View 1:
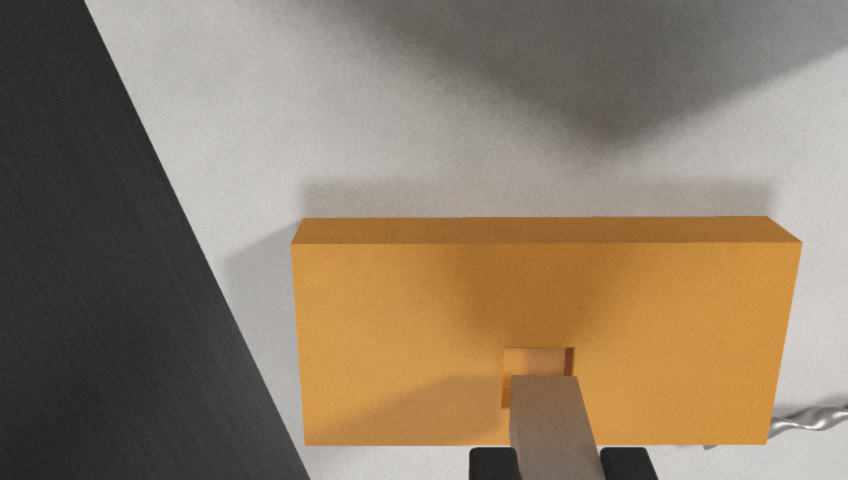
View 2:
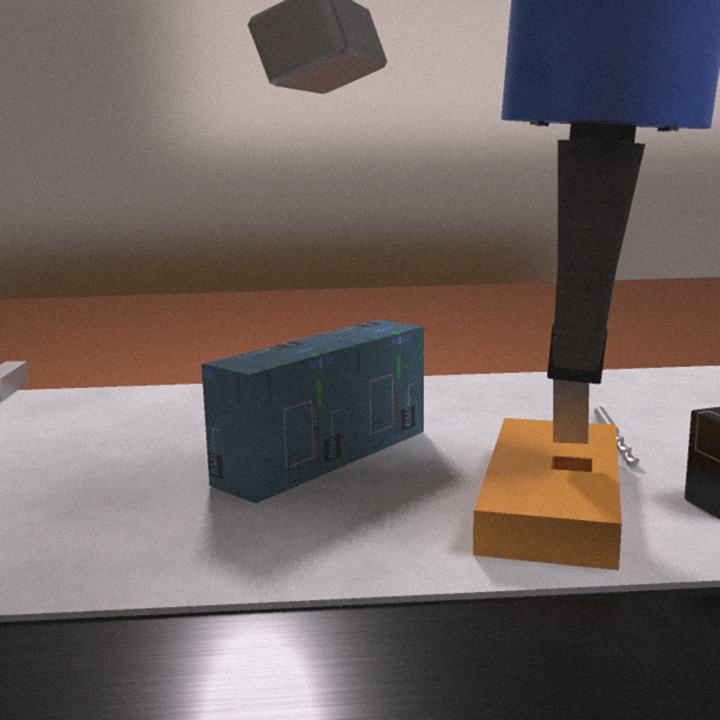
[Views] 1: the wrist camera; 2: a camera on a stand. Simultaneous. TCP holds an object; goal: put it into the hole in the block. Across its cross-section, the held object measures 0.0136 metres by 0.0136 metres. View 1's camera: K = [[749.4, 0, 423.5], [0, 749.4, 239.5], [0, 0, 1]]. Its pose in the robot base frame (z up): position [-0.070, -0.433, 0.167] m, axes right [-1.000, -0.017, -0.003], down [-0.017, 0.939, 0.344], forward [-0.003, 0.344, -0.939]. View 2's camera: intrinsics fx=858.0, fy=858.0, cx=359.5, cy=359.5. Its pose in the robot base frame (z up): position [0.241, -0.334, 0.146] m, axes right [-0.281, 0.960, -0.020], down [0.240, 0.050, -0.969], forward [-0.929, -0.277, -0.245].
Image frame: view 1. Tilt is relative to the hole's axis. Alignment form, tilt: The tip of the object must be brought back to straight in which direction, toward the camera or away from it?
The tip must be brought back 2° toward the camera.
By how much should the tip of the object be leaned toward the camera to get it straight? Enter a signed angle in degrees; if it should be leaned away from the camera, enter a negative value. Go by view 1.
2°
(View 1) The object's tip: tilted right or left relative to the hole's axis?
Right
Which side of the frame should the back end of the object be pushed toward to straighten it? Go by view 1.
Right
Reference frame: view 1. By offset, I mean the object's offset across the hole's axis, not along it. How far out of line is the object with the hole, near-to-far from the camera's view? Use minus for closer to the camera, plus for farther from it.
-1 mm
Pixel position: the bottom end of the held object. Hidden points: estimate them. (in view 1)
(542, 403)
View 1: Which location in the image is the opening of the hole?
(537, 378)
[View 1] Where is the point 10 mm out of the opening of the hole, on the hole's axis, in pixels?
(543, 403)
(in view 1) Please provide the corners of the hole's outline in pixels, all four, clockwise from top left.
(504, 348), (573, 348), (569, 408), (502, 408)
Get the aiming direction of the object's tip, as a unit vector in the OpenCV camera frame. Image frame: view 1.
[0.06, -0.32, 0.95]
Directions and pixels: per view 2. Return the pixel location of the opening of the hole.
(572, 463)
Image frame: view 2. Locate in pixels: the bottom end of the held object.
(571, 437)
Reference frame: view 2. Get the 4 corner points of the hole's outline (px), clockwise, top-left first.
(553, 455), (592, 458), (591, 472), (551, 469)
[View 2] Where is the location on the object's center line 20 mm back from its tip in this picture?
(571, 390)
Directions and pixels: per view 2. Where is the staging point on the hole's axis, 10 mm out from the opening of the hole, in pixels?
(573, 440)
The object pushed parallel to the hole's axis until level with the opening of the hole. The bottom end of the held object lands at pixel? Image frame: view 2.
(569, 464)
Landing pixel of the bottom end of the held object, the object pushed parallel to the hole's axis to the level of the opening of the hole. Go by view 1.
(534, 375)
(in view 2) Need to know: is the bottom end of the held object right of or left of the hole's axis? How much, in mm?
Left, 1 mm
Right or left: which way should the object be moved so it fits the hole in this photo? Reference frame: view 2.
right
